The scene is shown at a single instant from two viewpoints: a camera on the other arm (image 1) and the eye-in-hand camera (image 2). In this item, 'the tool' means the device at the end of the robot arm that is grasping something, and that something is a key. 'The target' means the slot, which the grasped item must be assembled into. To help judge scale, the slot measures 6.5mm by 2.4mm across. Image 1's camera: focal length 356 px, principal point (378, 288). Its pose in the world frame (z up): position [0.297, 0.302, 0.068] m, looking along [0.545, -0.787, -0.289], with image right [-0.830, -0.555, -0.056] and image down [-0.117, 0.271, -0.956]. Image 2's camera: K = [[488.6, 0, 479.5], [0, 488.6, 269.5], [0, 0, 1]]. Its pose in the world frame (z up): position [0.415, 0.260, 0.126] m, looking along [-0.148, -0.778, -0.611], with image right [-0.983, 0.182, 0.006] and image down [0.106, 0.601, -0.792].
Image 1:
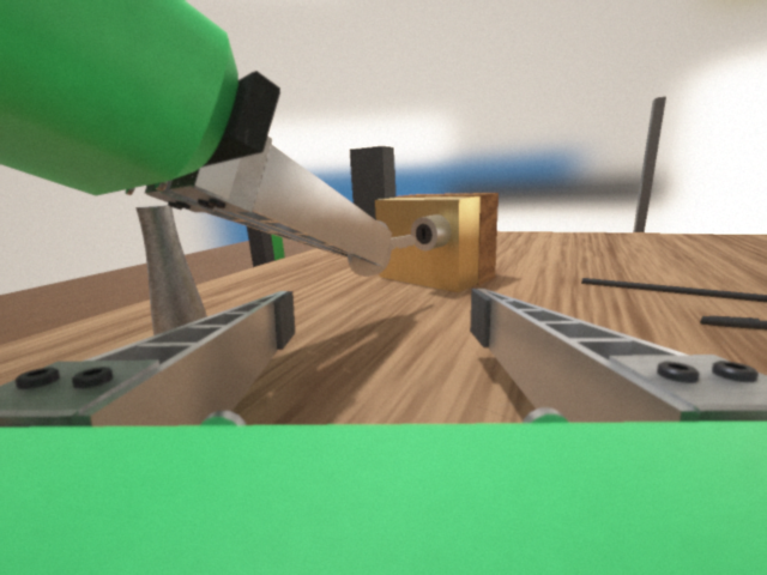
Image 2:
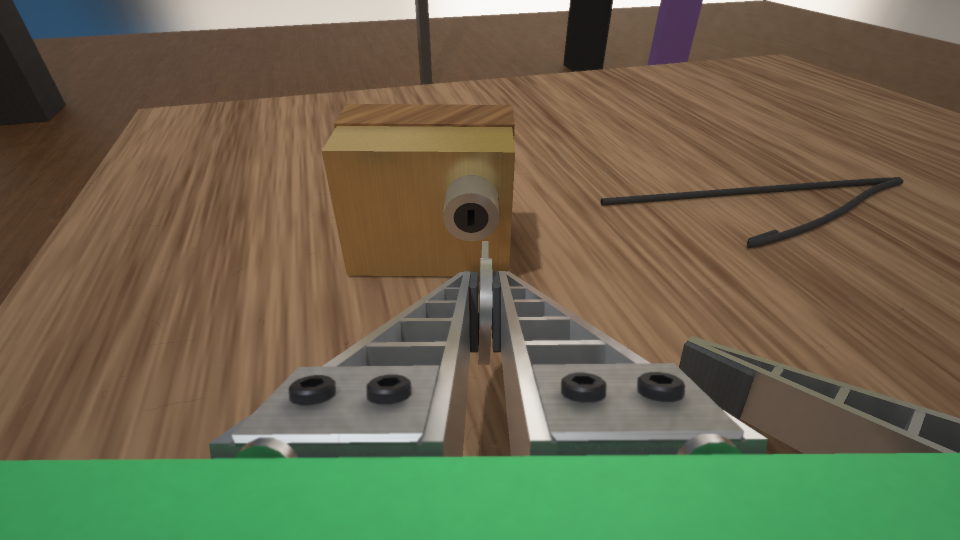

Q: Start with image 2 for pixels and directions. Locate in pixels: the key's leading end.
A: (484, 244)
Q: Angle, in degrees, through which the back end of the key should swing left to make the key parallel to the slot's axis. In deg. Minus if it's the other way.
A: 0
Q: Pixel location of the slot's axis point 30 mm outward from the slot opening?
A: (469, 271)
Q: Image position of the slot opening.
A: (471, 218)
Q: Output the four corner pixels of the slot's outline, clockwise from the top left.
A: (467, 209), (474, 209), (474, 226), (467, 226)
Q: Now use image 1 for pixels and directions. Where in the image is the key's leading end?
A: (414, 240)
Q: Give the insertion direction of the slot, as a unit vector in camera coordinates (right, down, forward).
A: [0.70, -0.24, 0.67]
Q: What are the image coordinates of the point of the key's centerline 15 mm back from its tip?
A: (395, 243)
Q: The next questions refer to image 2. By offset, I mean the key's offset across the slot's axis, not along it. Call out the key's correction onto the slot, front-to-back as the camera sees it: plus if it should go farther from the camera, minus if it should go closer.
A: -0.9 mm
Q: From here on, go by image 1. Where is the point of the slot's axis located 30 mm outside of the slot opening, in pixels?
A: (388, 242)
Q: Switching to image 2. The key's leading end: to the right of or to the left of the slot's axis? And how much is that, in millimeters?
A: Right, 4.7 mm
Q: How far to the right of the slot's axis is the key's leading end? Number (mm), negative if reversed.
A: 4.7
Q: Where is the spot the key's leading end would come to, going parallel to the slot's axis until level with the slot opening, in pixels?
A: (484, 220)
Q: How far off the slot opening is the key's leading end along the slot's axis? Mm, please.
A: 14.4 mm
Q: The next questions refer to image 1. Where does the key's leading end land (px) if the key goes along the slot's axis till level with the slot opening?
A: (430, 236)
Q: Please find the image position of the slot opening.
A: (423, 234)
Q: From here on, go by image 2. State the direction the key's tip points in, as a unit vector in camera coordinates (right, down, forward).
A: [0.01, -0.58, 0.81]
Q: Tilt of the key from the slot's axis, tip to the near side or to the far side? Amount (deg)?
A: Far side, 2°
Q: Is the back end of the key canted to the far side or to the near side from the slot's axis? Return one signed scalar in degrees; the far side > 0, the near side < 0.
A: -2
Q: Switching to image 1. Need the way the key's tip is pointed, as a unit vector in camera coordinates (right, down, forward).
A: [0.70, -0.21, 0.68]
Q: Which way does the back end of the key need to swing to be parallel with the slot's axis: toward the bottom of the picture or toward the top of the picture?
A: Down
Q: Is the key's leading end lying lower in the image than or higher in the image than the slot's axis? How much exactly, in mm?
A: Lower, 2.1 mm
